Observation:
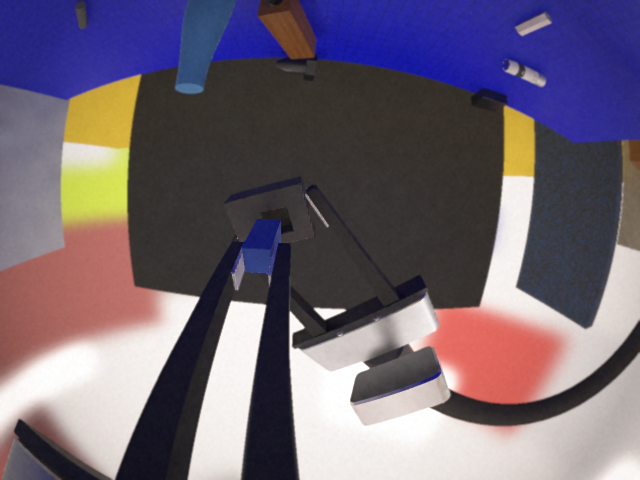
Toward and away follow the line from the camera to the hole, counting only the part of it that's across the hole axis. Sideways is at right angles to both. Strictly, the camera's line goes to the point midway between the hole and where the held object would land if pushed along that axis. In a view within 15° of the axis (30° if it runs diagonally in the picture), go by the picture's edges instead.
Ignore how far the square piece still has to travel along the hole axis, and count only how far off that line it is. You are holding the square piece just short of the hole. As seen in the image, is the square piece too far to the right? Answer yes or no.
No
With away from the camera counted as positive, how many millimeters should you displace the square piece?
-3.2 mm
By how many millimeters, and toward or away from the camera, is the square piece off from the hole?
3.2 mm away from the camera.
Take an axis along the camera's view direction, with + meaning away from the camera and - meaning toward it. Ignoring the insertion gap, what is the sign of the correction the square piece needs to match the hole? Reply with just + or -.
-
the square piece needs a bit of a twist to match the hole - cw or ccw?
ccw
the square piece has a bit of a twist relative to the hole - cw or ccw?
cw
